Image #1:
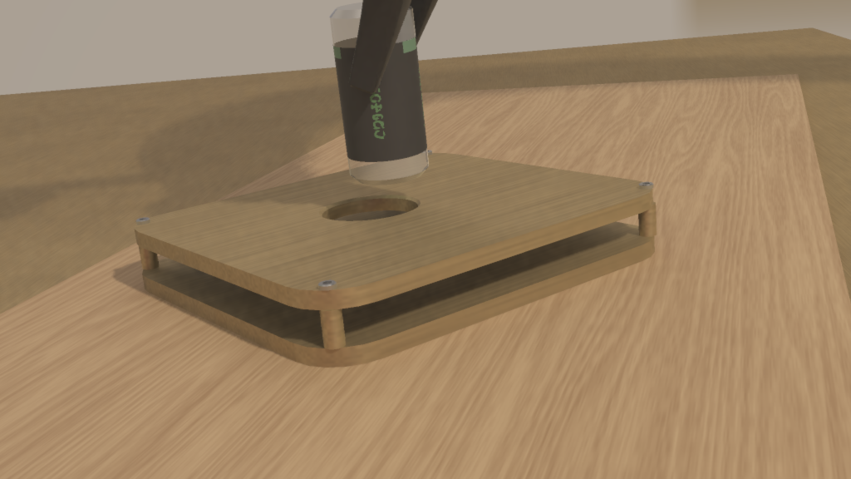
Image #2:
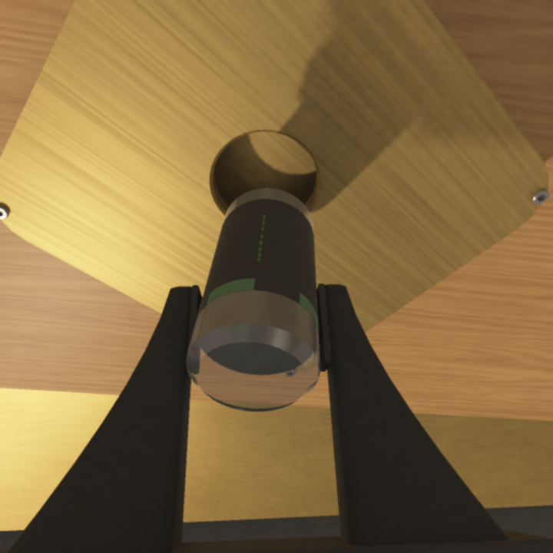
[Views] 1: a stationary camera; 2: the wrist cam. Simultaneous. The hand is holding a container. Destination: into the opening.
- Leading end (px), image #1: [390, 175]
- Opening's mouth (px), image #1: [369, 207]
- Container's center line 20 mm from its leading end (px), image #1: [382, 107]
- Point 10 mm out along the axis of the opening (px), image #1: [366, 173]
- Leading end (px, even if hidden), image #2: [268, 224]
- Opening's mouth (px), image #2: [265, 185]
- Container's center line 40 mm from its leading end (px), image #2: [256, 341]
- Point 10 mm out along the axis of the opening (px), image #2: [264, 203]
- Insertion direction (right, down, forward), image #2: [-0.01, -0.63, 0.77]
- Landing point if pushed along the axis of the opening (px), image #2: [269, 207]
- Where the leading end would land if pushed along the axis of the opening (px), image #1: [393, 205]
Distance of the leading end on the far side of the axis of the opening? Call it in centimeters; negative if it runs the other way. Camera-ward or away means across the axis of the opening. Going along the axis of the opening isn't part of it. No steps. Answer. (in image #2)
0.7
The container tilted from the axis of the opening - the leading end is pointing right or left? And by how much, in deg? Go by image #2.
Right, 3.2°
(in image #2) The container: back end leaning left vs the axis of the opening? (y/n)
Yes
